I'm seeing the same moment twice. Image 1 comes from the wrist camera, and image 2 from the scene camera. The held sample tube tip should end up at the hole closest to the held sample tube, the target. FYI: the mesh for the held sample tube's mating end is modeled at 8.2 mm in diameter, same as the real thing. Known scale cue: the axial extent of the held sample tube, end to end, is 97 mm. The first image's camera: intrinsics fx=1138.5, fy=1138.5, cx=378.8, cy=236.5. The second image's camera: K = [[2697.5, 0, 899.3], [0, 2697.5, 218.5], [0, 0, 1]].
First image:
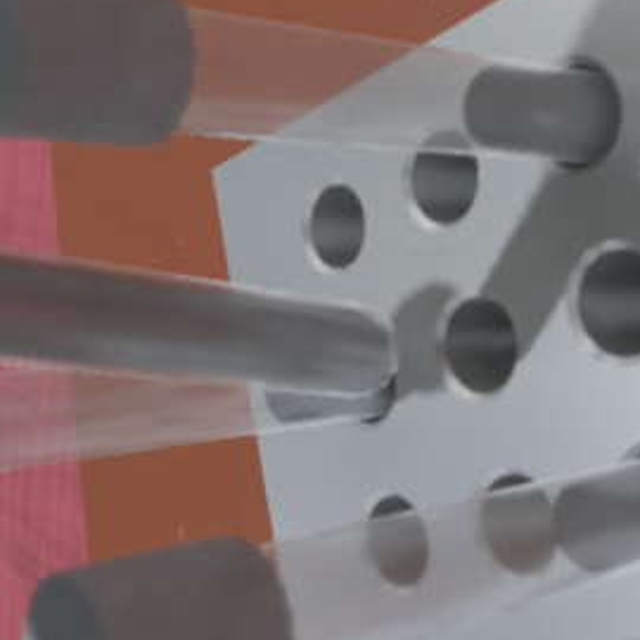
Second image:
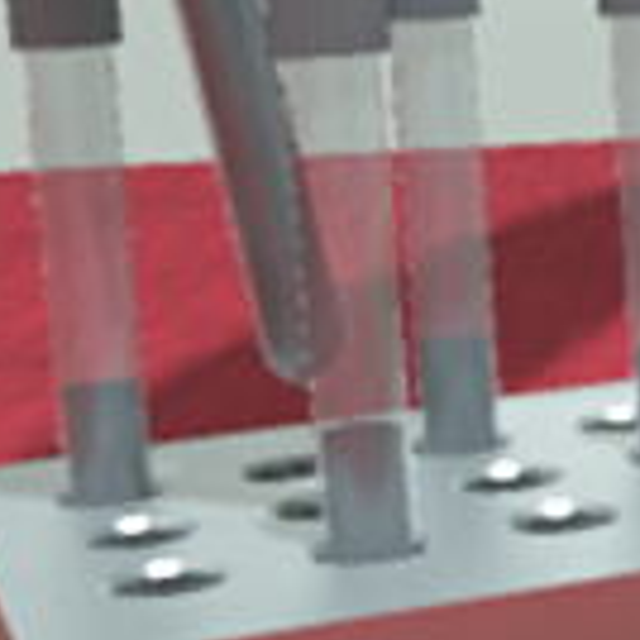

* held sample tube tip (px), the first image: (386, 354)
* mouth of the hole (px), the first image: (474, 346)
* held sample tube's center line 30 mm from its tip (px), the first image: (84, 315)
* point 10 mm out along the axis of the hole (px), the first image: (400, 353)
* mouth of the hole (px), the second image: (328, 505)
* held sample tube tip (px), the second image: (317, 381)
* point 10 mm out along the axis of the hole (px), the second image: (319, 399)
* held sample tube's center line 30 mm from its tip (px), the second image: (235, 64)
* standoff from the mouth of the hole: 11.7 mm
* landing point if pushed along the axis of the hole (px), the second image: (328, 505)
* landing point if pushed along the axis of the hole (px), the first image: (475, 346)
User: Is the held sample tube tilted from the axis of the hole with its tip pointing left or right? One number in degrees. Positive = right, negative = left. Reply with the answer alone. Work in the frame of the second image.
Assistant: 9
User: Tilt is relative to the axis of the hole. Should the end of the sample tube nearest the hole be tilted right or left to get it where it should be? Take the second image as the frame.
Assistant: left
